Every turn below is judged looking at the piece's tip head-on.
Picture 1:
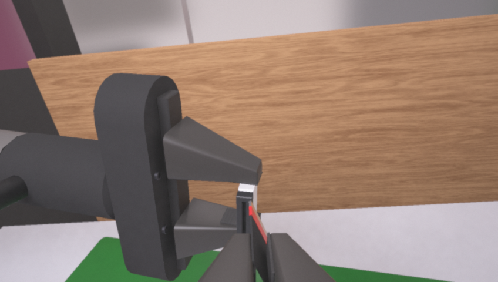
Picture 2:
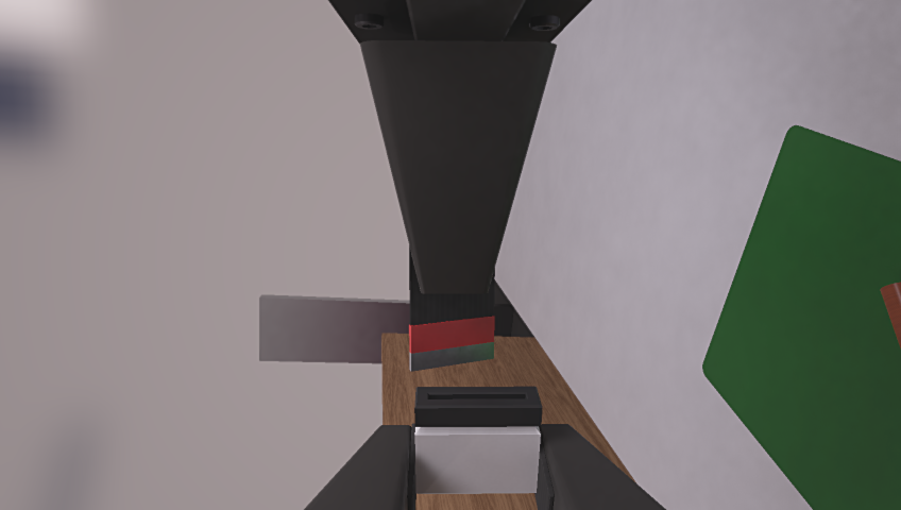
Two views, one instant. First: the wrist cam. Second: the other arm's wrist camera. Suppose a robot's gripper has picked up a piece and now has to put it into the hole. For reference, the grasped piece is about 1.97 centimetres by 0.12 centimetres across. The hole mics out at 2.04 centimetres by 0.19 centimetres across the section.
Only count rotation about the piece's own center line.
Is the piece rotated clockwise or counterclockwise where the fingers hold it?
clockwise

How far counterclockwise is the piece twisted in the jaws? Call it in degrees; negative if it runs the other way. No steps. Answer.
-22
